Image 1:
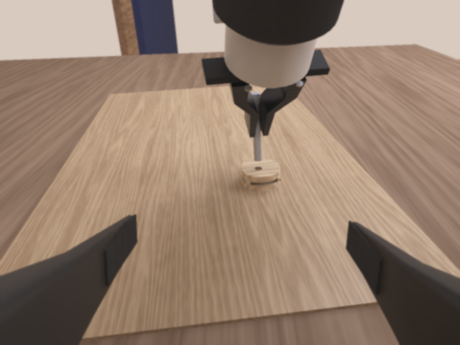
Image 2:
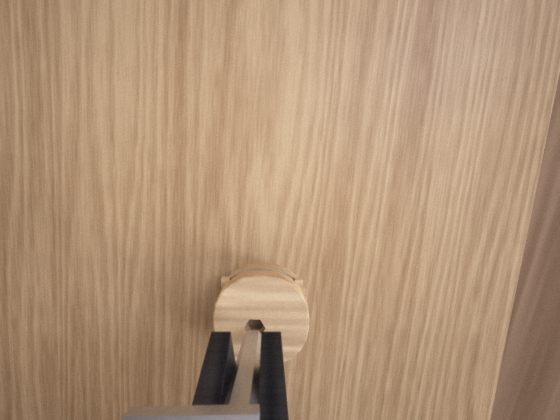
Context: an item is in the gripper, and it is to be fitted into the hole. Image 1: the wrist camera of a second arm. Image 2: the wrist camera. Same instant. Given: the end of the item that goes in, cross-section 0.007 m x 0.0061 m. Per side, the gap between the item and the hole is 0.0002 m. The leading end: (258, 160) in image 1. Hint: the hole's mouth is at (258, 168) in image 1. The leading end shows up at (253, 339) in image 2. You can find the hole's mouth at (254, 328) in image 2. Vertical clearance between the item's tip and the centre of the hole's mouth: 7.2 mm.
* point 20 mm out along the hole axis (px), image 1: (258, 146)
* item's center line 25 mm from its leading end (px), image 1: (256, 130)
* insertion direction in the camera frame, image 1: [0.04, 0.88, 0.47]
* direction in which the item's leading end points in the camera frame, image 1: [0.06, 0.97, 0.23]
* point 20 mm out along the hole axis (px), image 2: (249, 364)
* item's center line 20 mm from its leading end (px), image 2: (249, 361)
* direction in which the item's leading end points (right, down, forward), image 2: [-0.03, 0.10, 0.99]
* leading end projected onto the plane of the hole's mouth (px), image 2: (255, 328)
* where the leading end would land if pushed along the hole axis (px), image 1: (258, 168)
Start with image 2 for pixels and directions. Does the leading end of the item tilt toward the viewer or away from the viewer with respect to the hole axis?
away
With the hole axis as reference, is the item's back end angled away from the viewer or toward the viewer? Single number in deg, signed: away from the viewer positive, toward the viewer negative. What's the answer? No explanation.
-15
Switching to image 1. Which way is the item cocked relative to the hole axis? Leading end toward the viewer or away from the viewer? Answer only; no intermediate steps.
toward
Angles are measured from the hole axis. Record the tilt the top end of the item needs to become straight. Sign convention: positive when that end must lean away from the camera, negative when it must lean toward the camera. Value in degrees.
-15°
